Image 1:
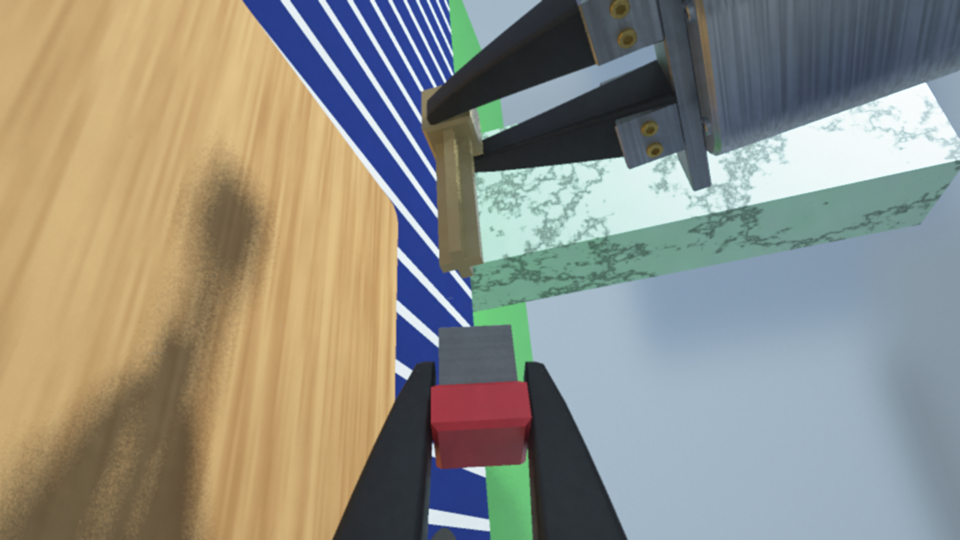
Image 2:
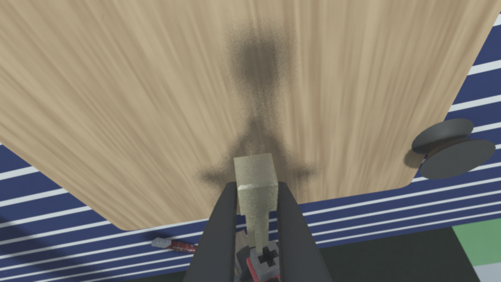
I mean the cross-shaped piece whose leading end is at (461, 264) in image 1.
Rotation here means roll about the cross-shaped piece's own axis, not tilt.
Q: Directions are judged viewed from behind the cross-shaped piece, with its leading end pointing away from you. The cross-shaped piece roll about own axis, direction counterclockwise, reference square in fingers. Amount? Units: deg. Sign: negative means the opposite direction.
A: 8

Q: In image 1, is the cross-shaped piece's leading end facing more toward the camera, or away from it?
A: toward

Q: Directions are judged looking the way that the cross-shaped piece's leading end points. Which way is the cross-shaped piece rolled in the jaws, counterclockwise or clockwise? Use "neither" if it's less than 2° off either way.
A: counterclockwise

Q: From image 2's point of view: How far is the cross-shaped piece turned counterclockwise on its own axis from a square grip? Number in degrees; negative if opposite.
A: 8

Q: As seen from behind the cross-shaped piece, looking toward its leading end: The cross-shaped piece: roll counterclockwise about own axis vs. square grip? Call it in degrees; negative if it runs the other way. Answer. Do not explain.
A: 8
